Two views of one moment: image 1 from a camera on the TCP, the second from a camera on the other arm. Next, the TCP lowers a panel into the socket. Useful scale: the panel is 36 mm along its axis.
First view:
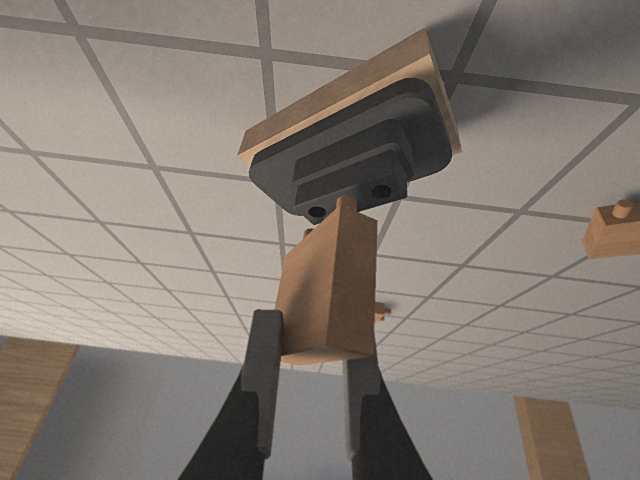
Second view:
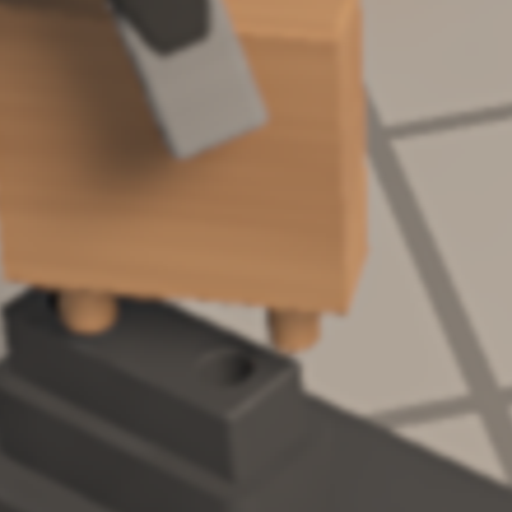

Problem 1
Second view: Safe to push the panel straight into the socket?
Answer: No. Roll the panel 28 degrees clockwise, as seen from its rear end. Move the panel 4 mm left and 4 mm away from the camera. Then push it straight in.
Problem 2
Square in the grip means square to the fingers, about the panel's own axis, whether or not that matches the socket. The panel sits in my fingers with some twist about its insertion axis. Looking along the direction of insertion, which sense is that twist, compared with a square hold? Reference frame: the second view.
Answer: Clockwise
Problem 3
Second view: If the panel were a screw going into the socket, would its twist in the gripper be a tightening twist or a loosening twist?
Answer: It would be a tightening twist of 26 degrees.
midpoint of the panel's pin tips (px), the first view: x=328, y=217
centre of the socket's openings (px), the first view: x=347, y=203
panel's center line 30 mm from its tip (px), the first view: x=313, y=329
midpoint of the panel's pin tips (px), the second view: x=191, y=330
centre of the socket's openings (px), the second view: x=148, y=332
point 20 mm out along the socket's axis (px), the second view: x=125, y=151
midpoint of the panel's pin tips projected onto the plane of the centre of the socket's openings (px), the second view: x=194, y=354
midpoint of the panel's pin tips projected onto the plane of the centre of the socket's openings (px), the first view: x=328, y=208
